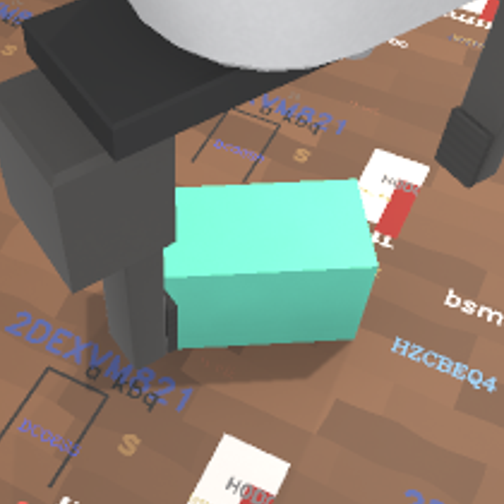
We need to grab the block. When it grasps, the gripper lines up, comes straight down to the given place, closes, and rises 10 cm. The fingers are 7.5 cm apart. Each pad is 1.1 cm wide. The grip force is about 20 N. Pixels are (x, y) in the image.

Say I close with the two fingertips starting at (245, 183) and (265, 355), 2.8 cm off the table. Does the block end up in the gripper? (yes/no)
yes
